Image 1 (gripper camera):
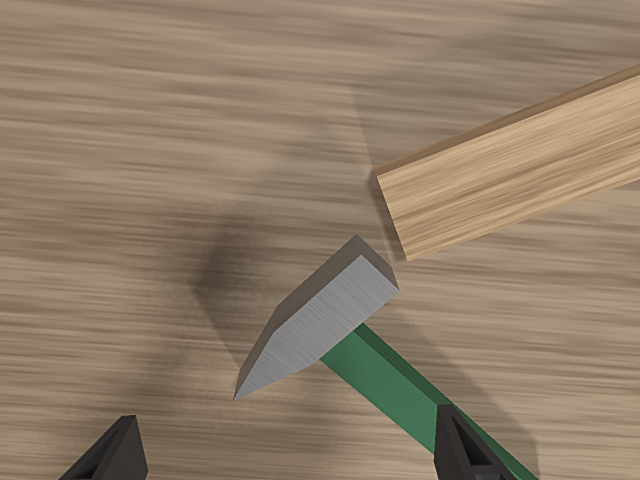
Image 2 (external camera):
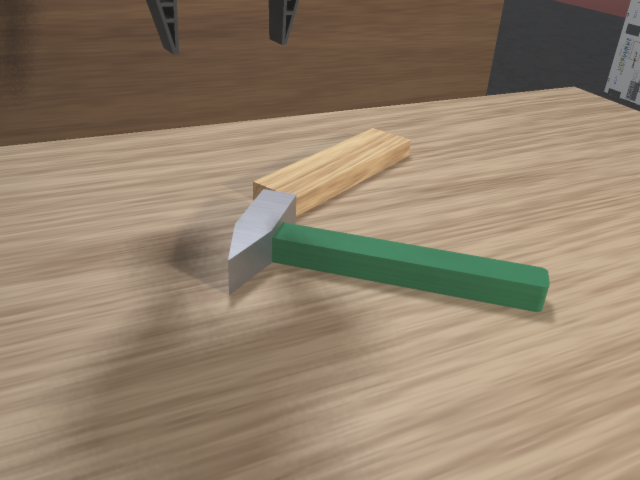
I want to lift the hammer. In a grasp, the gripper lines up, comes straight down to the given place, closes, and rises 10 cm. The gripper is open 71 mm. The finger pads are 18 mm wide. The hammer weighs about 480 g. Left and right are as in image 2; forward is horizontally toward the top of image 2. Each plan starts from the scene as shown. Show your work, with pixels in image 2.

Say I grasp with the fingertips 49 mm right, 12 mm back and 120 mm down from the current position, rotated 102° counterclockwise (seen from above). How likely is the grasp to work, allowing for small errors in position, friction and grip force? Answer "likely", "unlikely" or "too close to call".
Open fingertips: [265, 204] and [330, 240]
Their height above the table: 14 mm
Way in: a finger hits the hammer at [263, 189].
Answer: unlikely

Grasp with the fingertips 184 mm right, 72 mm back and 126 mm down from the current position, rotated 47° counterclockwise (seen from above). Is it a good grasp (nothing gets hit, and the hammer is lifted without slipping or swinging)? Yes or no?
Open fingertips: [504, 315] and [496, 255]
Their height above the table: 8 mm
Way in: clear.
The fingers overlap it by 12 mm from their tips.
Width at the pads: 24 mm
Once gripped, the pads press on it head-on.
Weight: about 480 g
Center of mass: [275, 235], 155 mm horizontally from the middle of where it's gripped
That's more twist than the pads can resist.
Answer: No

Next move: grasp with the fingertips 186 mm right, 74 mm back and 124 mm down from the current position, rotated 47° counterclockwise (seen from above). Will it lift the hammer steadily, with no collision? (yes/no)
Open fingertips: [508, 315] and [500, 254]
Their height above the table: 10 mm
Way in: clear.
The fingers overlap it by 9 mm from their tips.
Width at the pads: 24 mm
Once gripped, the pads press on it about 5° from head-on.
Weight: about 480 g
Center of mass: [275, 235], 157 mm horizontally from the middle of where it's gripped
That's more twist than the pads can resist.
Answer: no

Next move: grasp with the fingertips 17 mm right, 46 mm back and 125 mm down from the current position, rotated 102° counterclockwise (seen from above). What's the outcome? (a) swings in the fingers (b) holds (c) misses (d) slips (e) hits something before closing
Open fingertips: [217, 229] and [282, 272]
Their height above the table: 9 mm
Way in: clear.
The fingers overlap it by 17 mm from their tips.
Width at the pads: 34 mm
Once gripped, the pads press on it about 10° from head-on.
Weight: about 480 g
Center of mass: [275, 235], 24 mm horizontally from the middle of where it's gripped
The pads can hold that.
Answer: b

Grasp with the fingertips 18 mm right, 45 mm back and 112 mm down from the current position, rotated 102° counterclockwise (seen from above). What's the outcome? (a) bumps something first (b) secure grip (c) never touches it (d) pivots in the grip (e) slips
Open fingertips: [218, 213] and [283, 254]
Their height above the table: 22 mm
Way in: clear.
The fingers overlap it by 4 mm from their tips.
Width at the pads: 34 mm
Once gripped, the pads press on it about 10° from head-on.
Weight: about 480 g
Center of mass: [275, 235], 22 mm horizontally from the middle of where it's gripped
The pads can hold that.
Answer: b

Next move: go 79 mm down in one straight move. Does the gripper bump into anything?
Path of the gripper's tip: [227, 46] to [230, 159]
Height above the table: 134 mm to 55 mm
Nothing is in the way.
Answer: No.
